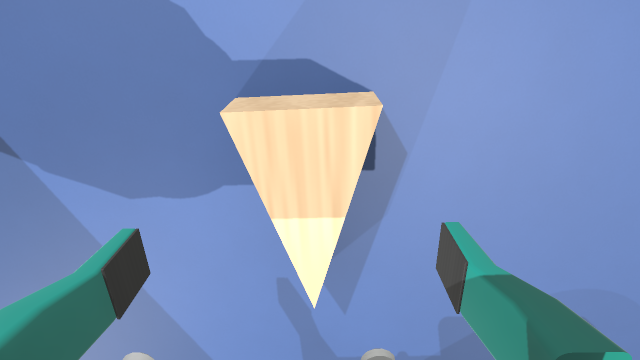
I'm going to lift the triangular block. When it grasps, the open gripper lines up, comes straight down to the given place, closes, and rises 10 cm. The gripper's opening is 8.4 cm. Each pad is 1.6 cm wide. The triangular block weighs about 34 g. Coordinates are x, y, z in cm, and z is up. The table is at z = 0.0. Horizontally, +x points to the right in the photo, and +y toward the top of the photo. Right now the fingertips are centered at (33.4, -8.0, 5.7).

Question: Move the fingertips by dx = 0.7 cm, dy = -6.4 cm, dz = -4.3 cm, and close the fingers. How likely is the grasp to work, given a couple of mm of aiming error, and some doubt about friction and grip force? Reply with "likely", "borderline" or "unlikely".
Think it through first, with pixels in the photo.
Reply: Open fingertips: (228, 312) and (408, 308)
Their height above the table: 1.4 cm
Way in: clear.
Between the pads: nothing. They close 0.3 cm to the side of it.
Answer: unlikely
